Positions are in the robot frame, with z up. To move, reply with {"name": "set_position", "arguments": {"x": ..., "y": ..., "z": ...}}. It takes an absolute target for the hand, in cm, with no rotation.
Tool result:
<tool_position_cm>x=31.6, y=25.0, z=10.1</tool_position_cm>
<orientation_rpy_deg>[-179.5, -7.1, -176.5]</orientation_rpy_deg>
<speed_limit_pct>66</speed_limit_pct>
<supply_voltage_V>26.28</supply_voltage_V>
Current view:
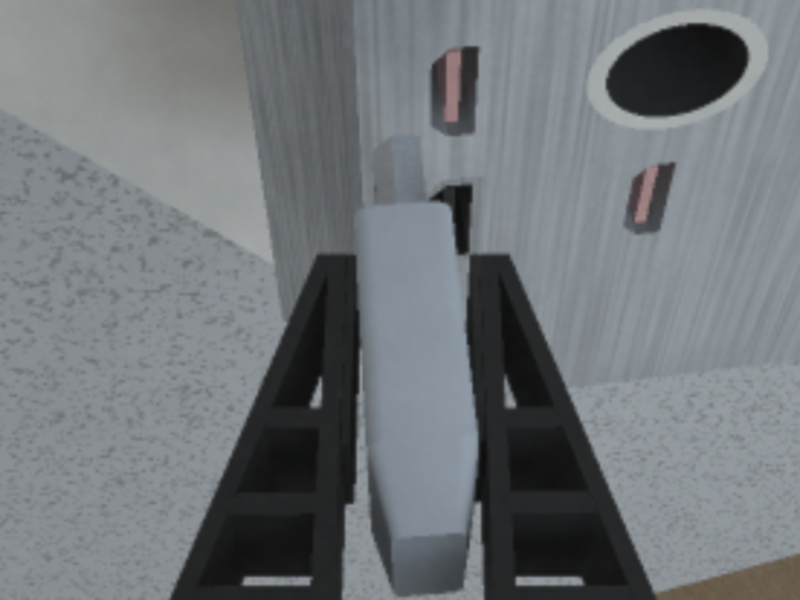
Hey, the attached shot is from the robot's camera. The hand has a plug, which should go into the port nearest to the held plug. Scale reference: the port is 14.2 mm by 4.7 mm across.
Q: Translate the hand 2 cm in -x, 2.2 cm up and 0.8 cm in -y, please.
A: {"name": "set_position", "arguments": {"x": 29.6, "y": 24.2, "z": 12.3}}
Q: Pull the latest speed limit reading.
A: 66%
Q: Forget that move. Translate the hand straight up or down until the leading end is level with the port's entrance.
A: {"name": "set_position", "arguments": {"x": 31.6, "y": 25.0, "z": 9.3}}
